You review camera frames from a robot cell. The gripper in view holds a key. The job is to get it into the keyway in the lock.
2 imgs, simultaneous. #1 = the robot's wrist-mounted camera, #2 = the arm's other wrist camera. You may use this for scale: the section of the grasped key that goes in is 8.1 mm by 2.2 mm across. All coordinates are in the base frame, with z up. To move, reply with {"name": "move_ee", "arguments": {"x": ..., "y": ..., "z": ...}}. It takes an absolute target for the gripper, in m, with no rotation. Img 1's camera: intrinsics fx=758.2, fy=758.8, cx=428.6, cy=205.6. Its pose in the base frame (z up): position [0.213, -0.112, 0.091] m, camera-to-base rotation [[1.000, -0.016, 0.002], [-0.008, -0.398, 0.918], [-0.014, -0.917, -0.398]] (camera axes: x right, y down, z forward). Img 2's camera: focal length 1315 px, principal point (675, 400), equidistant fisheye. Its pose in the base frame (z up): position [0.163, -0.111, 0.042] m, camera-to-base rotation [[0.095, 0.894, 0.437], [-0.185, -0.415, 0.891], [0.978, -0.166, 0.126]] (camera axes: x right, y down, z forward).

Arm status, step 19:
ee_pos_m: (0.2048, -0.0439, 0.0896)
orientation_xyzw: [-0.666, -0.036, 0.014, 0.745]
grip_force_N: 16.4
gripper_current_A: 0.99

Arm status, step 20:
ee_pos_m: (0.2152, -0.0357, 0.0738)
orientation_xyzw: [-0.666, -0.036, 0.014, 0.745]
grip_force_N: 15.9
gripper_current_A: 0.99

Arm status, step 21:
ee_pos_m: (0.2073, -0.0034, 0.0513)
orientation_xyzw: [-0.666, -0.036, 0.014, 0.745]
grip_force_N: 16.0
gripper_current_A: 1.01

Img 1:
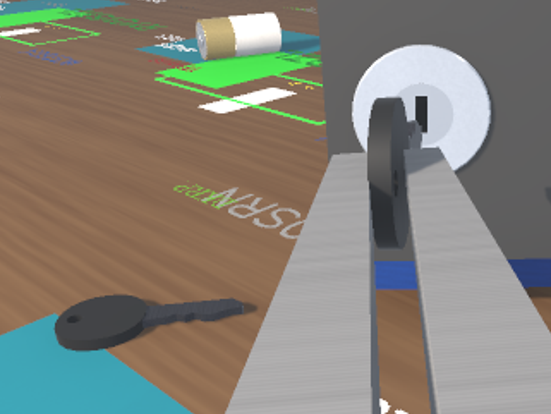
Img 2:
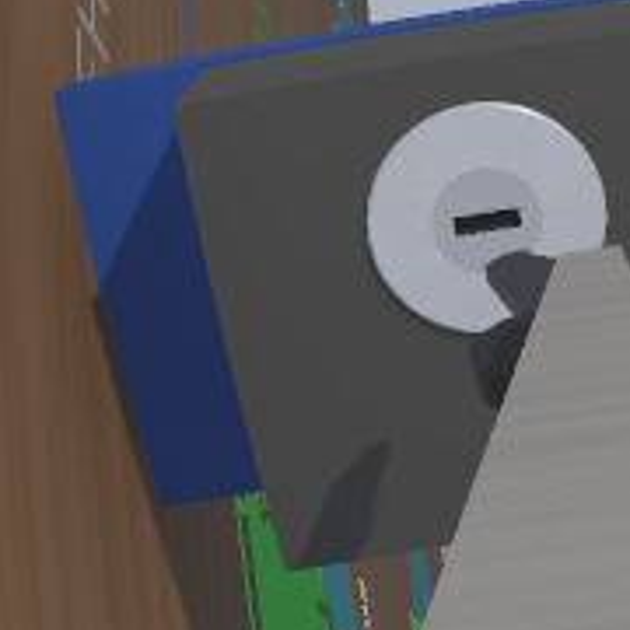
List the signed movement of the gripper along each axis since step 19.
(0.0025, 0.0405, -0.0383)
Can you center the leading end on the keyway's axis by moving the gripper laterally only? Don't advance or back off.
{"name": "move_ee", "arguments": {"x": 0.2083, "y": -0.0034, "z": 0.0489}}
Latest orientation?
[-0.666, -0.036, 0.014, 0.745]
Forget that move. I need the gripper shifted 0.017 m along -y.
{"name": "move_ee", "arguments": {"x": 0.2073, "y": -0.0204, "z": 0.0513}}
